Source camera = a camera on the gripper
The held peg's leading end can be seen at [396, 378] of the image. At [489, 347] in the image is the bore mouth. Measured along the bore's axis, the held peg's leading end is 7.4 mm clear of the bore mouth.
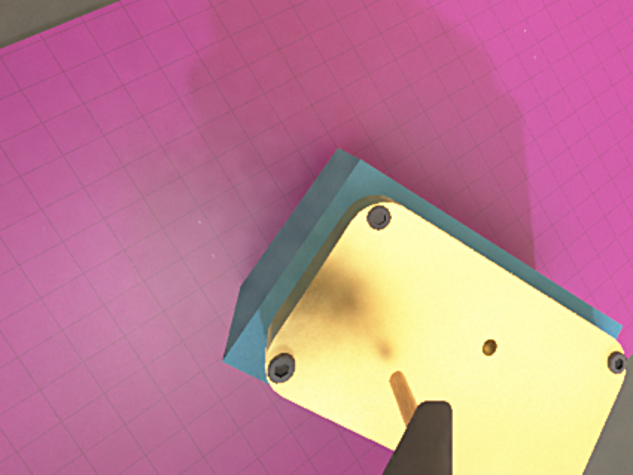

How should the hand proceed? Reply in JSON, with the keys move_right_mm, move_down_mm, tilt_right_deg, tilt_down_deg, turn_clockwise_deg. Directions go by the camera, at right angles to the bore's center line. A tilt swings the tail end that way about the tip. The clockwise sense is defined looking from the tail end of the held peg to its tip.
{"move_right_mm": 27.9, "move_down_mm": -0.5, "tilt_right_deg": 2, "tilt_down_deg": 2, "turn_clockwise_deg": 0}

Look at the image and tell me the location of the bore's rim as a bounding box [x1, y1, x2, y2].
[481, 338, 497, 356]

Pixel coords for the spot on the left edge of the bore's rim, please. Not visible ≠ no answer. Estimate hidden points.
[481, 348]

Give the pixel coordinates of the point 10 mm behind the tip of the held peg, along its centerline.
[403, 395]

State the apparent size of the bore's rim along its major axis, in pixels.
18

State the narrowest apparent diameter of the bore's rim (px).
15

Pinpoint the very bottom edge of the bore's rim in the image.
[489, 356]

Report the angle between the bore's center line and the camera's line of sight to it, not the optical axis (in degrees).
30

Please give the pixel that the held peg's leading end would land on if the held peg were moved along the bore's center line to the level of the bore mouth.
[391, 366]

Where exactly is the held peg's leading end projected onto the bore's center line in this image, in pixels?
[499, 358]

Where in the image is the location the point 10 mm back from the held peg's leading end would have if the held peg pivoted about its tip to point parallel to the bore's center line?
[405, 397]
